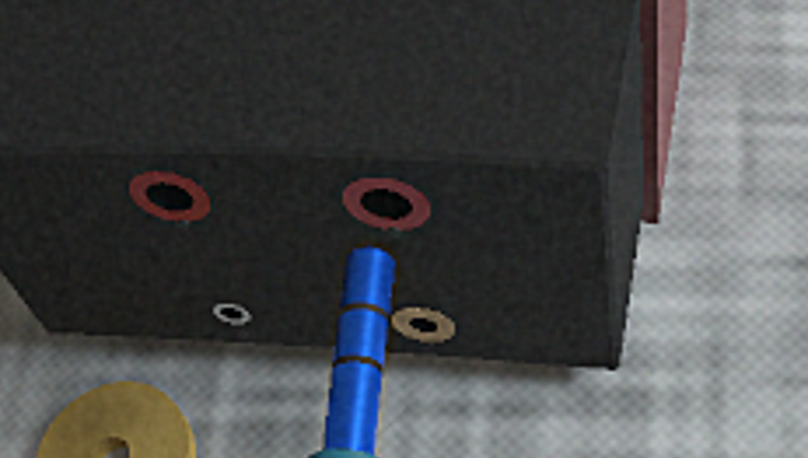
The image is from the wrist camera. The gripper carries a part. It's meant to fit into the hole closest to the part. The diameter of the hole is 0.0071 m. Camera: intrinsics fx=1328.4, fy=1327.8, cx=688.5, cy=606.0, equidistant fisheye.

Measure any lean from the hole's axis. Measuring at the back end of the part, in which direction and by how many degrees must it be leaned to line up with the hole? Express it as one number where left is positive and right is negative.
+6°
